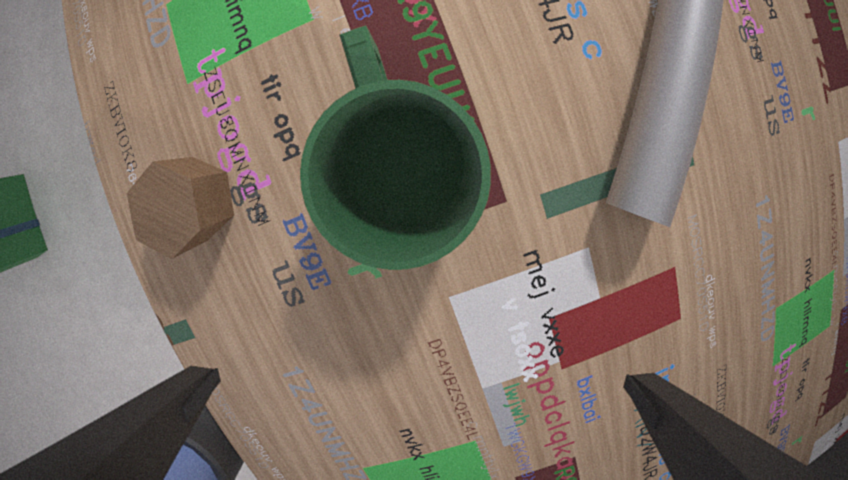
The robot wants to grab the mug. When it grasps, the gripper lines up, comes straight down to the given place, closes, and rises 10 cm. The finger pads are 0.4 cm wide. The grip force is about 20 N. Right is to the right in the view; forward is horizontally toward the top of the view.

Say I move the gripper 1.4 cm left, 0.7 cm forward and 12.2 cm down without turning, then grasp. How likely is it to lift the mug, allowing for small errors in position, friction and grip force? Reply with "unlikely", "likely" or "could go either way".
unlikely

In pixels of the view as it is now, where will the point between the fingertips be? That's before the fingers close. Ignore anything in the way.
(397, 239)

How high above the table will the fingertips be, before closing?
3.2 cm
